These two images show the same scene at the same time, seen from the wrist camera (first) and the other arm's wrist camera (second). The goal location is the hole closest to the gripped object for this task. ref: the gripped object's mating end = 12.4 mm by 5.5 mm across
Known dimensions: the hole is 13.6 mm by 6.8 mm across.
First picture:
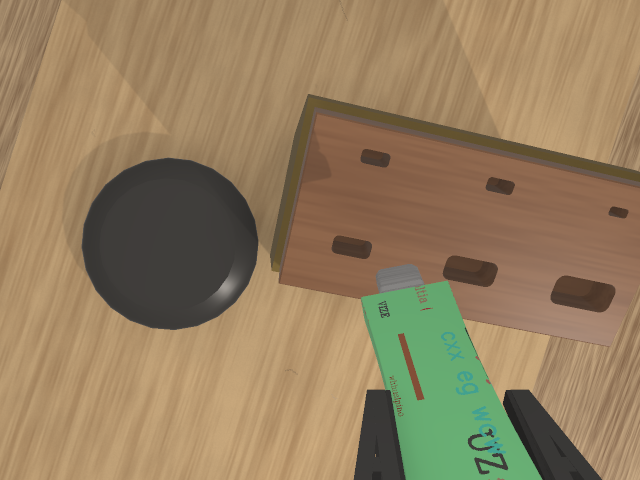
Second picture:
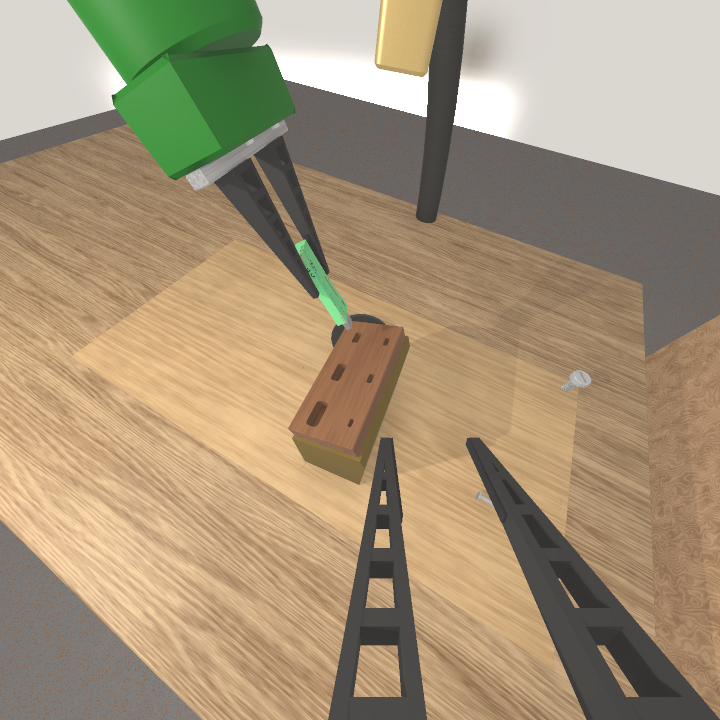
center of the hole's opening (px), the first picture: (351, 247)
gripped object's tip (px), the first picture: (396, 273)
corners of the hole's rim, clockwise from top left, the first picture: (334, 234), (373, 242), (368, 260), (330, 252)
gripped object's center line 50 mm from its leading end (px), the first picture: (442, 406)
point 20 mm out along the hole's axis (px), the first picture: (357, 270)
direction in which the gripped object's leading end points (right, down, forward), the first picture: [-0.07, -0.51, 0.86]
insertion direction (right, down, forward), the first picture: [-0.04, -0.34, 0.94]
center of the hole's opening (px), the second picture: (356, 337)
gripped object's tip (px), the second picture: (349, 325)
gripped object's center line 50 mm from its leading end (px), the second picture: (319, 281)
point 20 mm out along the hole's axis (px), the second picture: (351, 323)
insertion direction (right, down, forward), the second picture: [0.23, 0.61, 0.76]
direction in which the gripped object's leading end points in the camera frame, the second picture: [0.41, 0.57, 0.71]
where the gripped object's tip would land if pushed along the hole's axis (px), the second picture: (357, 345)
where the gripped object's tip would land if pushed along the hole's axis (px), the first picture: (382, 241)

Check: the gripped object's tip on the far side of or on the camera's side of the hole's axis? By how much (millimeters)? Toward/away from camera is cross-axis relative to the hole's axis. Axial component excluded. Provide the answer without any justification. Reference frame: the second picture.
camera's side, 10.3 mm

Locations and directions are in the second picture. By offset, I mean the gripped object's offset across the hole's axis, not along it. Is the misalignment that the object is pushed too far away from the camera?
No

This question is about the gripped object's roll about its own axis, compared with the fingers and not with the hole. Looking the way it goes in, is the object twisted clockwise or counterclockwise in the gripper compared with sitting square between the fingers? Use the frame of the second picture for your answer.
It's twisted counterclockwise in the gripper.

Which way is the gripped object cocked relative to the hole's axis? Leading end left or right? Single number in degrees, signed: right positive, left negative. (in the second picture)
11

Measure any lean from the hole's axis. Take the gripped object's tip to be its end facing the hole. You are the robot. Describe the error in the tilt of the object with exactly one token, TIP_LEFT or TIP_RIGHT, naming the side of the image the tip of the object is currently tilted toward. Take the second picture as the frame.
TIP_RIGHT

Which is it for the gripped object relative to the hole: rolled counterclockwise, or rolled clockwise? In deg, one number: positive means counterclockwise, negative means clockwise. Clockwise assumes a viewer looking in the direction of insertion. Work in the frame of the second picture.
24

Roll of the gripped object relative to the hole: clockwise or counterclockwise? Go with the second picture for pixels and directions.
counterclockwise
